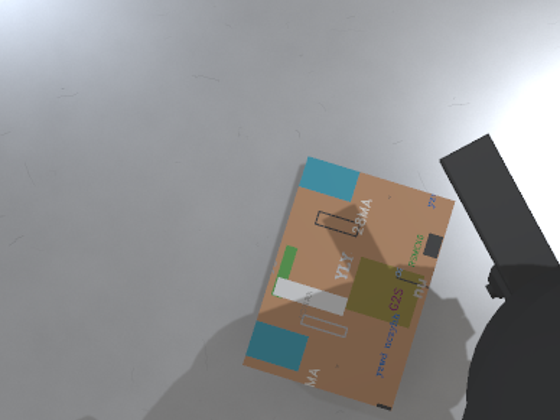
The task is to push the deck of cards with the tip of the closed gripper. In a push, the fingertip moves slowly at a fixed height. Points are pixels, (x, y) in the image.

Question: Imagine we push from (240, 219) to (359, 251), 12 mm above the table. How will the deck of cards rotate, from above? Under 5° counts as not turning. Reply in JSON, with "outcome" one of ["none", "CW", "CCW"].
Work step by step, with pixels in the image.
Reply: In the image, it goes mostly right.
The center of mass is at (352, 279).
The push's line passes above the center of mass.
Pushing right, above the center of mass, turns it clockwise.
Answer: {"outcome": "CW"}
